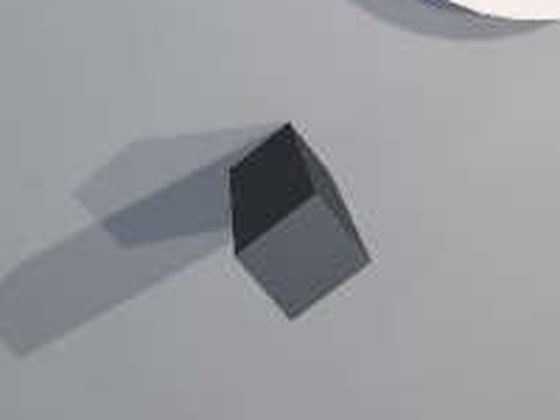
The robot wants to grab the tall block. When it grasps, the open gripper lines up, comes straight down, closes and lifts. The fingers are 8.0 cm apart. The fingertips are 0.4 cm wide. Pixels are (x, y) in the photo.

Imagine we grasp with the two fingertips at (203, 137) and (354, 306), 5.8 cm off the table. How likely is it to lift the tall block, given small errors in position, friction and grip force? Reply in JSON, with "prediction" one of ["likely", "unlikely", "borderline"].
{"prediction": "likely"}
